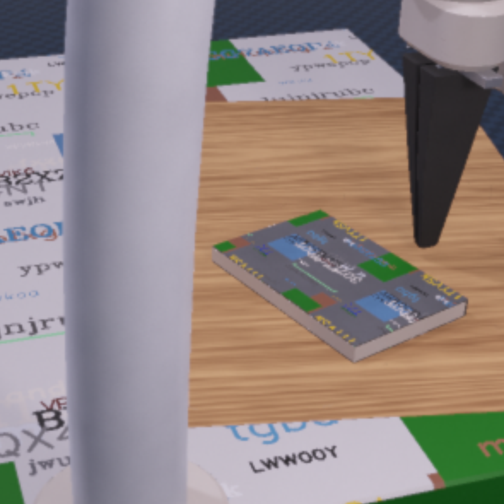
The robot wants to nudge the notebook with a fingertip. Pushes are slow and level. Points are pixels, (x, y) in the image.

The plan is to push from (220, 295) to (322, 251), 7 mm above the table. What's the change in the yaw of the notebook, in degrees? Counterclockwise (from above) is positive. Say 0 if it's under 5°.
-36
